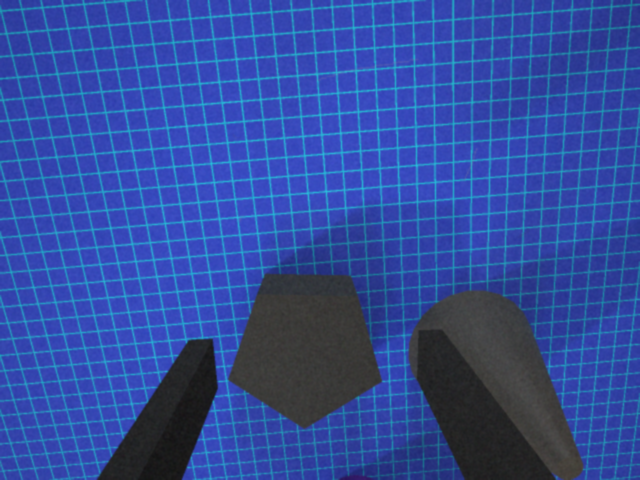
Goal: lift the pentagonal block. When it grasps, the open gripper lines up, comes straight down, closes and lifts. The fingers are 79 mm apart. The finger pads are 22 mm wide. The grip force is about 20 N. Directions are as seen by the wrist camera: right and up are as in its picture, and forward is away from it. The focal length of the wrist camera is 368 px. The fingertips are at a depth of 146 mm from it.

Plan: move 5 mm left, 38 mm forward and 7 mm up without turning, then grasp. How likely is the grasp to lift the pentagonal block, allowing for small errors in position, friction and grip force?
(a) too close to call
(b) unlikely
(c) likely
b
